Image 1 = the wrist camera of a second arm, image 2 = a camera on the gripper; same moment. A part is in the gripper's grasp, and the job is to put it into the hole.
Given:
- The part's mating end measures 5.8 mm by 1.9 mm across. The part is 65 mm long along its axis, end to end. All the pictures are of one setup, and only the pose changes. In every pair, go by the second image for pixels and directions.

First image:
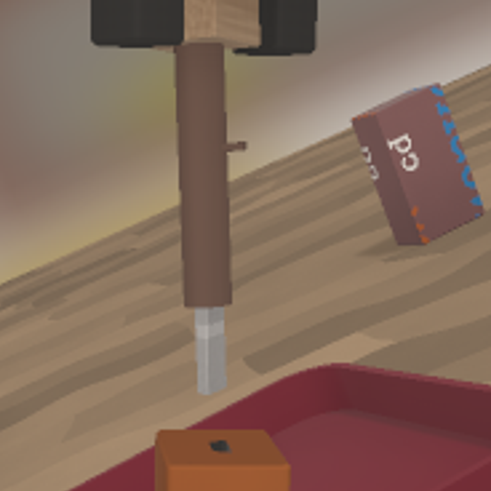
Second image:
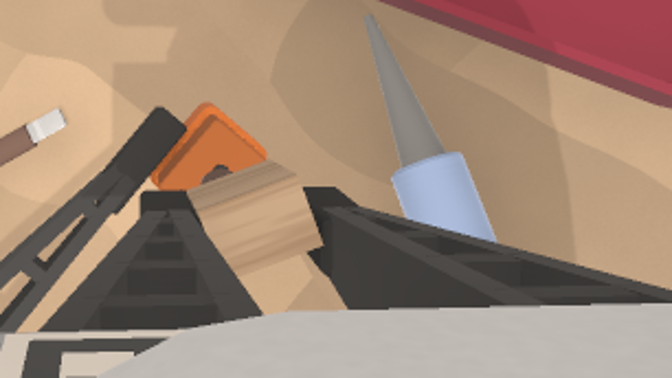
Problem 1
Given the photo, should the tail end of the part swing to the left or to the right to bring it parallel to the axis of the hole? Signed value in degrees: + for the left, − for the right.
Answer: -0.5
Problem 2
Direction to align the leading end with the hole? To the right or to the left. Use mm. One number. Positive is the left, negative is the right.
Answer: -1.0
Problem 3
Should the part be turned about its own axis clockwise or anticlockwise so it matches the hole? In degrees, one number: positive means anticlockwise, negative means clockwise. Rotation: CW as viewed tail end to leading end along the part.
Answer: 29.2
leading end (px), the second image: (213, 178)
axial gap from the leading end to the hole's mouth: 7.1 mm

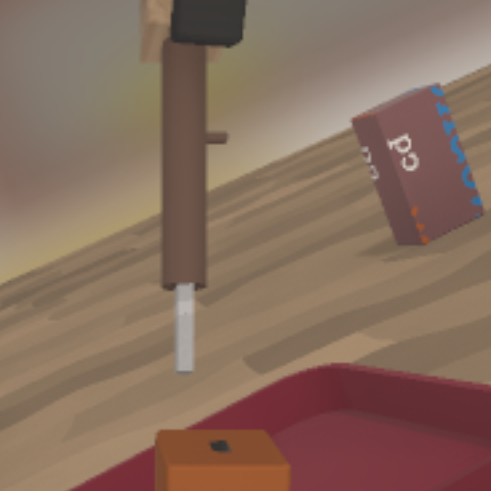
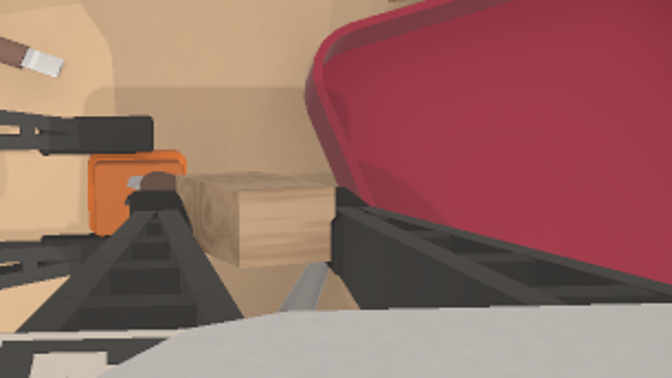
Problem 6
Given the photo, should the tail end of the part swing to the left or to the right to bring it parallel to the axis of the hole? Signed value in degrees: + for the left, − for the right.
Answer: 15.8
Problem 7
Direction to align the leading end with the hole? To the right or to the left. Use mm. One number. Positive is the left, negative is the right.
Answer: -0.2
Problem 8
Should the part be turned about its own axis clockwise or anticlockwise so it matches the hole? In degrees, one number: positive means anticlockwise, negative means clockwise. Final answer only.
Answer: 0.0
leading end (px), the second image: (140, 180)
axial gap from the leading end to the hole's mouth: 9.4 mm

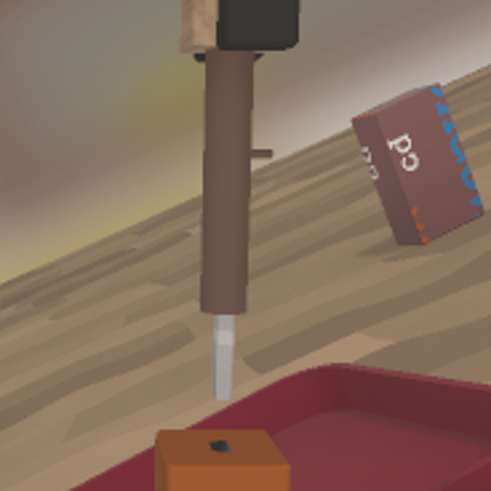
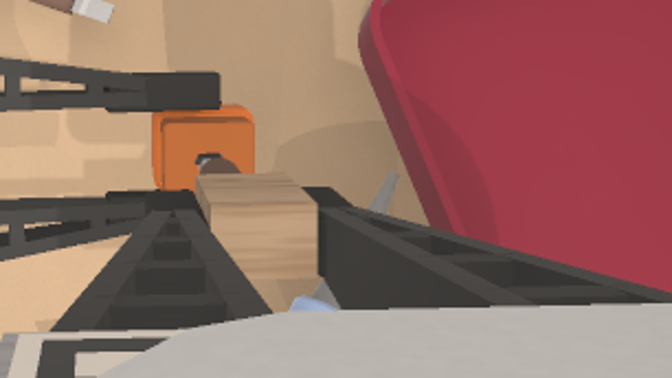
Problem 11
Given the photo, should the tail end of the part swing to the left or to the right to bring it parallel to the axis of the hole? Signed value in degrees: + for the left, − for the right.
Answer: 0.0
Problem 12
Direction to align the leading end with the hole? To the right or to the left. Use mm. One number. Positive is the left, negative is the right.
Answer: 0.0
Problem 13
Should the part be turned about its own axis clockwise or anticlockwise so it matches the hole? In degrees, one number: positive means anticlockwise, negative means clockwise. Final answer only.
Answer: 0.0
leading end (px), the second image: (213, 163)
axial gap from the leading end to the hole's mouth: 6.4 mm

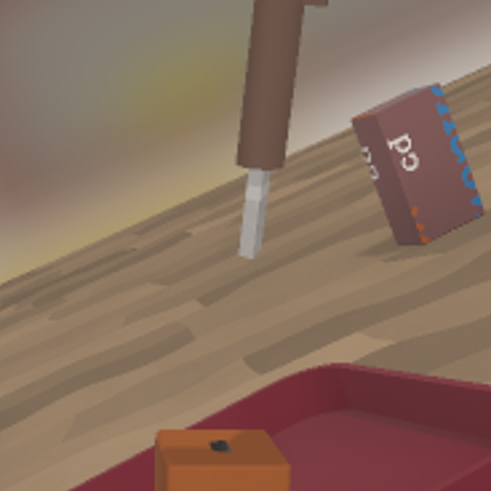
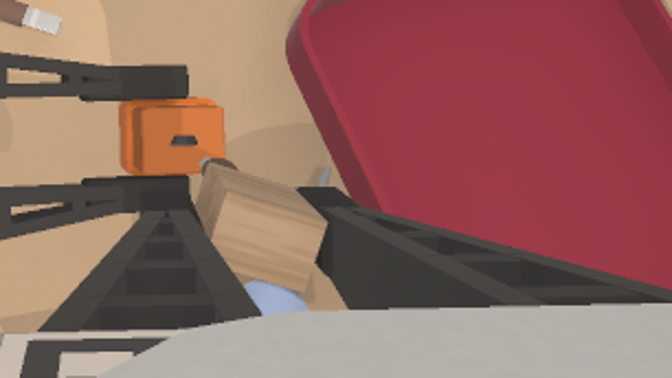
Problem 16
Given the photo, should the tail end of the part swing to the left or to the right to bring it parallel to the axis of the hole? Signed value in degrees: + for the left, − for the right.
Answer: -8.4
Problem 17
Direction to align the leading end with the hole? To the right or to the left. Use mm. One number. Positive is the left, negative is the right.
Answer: 0.6
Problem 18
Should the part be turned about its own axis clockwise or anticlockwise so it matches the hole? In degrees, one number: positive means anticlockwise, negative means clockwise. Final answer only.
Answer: 18.4
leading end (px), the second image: (214, 163)
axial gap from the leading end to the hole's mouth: 23.9 mm
